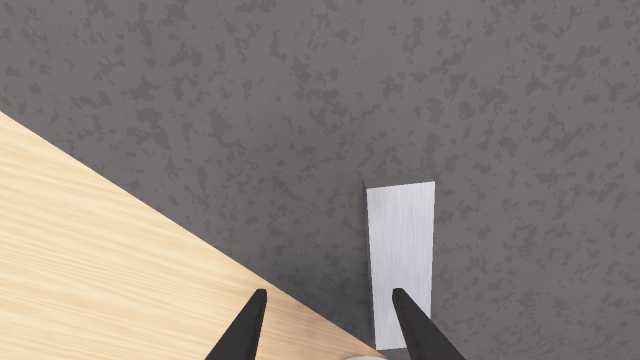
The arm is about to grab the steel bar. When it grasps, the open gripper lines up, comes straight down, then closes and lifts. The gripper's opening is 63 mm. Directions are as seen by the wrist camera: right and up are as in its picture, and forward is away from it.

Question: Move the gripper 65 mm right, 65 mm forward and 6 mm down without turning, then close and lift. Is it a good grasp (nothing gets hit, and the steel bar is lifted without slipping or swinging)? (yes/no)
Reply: no
